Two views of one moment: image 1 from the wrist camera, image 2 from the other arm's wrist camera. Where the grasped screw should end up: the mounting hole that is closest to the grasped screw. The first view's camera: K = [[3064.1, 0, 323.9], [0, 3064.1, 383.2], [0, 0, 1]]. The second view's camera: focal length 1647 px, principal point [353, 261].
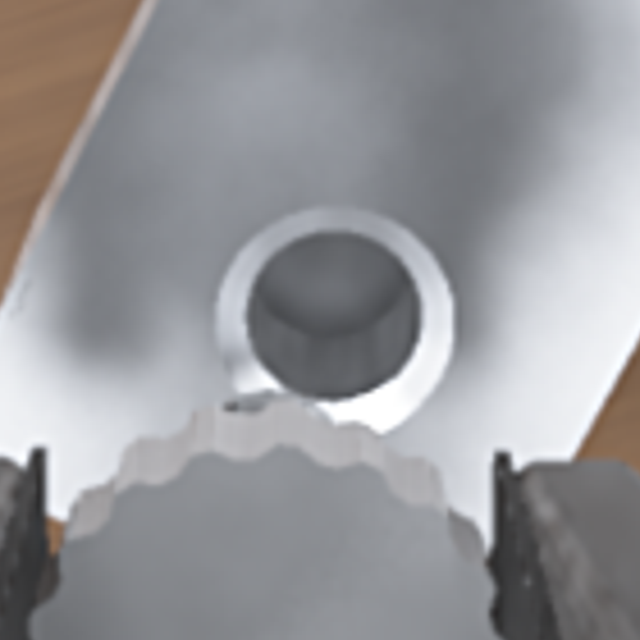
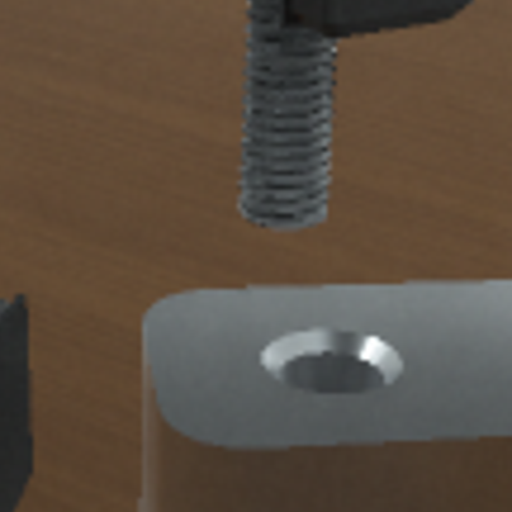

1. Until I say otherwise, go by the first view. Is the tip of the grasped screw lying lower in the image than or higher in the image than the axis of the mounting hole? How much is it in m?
Lower, 0.004 m
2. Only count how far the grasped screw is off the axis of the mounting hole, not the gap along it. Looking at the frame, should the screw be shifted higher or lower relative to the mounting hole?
Higher
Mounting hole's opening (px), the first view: [334, 324]
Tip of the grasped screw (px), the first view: [269, 463]
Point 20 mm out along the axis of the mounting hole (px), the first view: [342, 420]
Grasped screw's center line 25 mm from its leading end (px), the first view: [268, 627]
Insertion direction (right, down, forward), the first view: [-0.01, -0.24, 0.97]
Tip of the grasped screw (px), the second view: [283, 213]
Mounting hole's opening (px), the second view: [332, 360]
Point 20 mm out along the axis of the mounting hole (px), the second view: [345, 154]
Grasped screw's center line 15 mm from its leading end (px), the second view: [290, 48]
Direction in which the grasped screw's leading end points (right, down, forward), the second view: [-0.06, 0.91, 0.40]
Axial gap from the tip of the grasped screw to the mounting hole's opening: 0.014 m
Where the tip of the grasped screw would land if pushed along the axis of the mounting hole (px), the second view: [276, 356]
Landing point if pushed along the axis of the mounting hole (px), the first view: [270, 393]
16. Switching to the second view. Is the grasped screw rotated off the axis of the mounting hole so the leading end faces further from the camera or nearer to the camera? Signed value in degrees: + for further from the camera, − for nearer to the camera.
0.0
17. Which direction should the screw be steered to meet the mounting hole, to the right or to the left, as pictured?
It should be steered to the right.
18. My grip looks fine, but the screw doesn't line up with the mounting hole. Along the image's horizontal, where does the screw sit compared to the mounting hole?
To the left of it.
